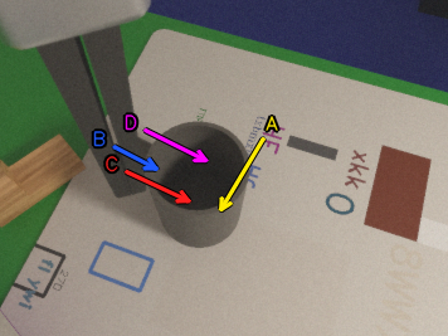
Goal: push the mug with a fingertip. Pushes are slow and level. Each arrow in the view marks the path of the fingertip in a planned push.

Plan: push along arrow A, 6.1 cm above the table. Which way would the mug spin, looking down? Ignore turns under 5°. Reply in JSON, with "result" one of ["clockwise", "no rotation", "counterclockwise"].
{"result": "clockwise"}
